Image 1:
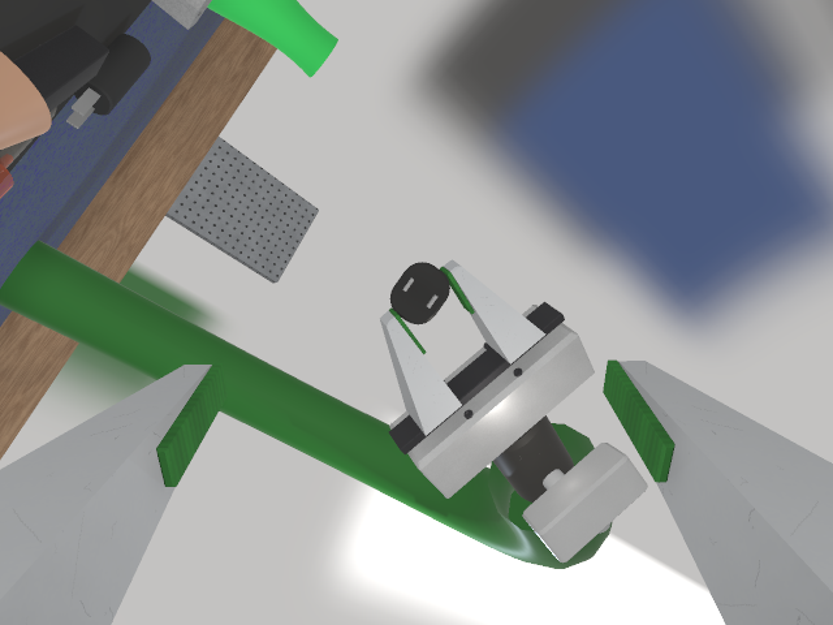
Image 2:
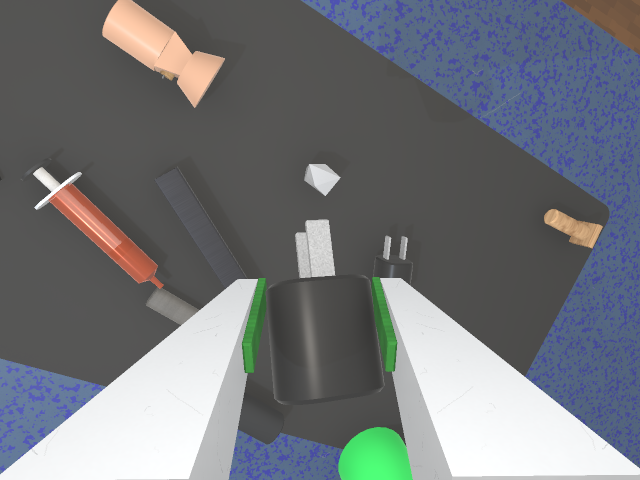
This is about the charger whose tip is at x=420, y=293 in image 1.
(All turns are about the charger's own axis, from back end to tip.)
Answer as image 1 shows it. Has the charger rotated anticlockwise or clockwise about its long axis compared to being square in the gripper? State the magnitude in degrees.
Anticlockwise, 15 deg

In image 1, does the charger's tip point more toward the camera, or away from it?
Toward

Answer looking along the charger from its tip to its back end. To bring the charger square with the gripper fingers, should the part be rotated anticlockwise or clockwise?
Clockwise

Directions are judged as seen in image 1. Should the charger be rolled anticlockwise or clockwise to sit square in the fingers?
Clockwise

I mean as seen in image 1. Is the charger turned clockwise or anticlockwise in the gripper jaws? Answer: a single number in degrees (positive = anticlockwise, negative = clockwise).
15
